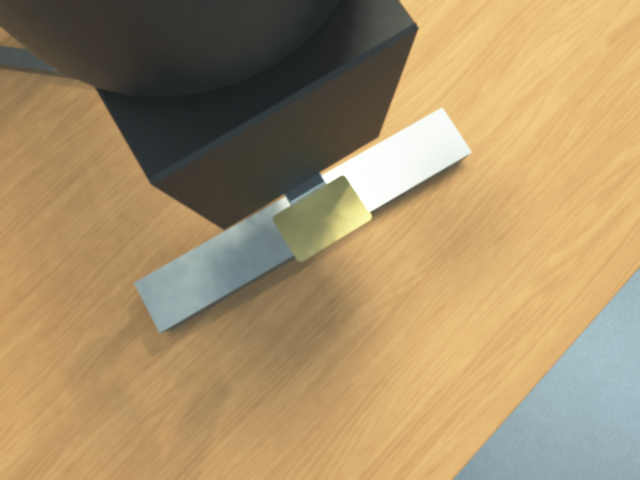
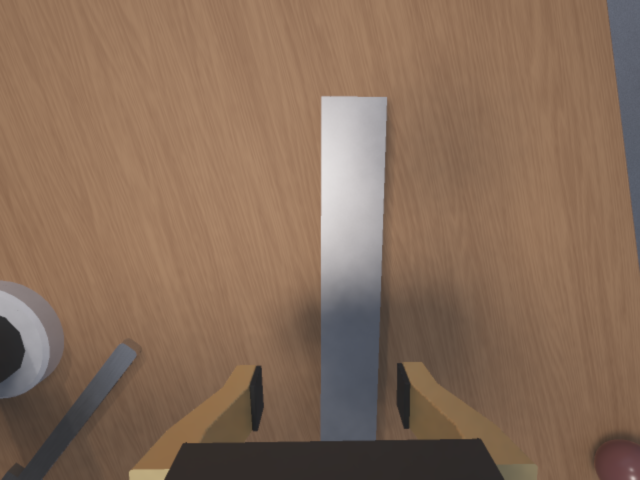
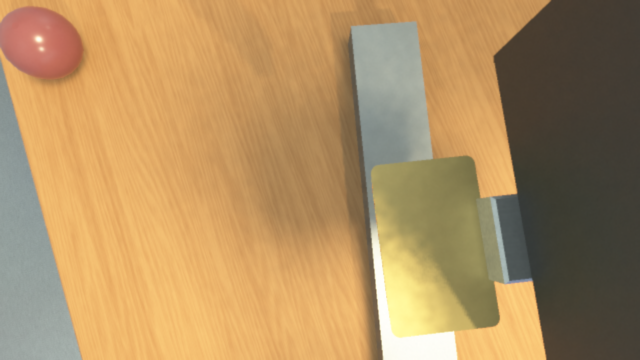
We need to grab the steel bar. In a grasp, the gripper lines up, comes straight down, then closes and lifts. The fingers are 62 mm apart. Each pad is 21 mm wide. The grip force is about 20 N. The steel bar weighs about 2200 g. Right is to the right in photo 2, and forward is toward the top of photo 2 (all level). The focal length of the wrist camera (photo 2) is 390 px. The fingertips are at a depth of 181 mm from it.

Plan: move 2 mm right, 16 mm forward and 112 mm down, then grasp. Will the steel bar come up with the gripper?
No

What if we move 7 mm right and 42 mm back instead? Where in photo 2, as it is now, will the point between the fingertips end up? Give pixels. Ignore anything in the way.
[344, 463]

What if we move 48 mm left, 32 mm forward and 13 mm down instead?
[229, 308]

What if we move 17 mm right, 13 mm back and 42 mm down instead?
[357, 365]
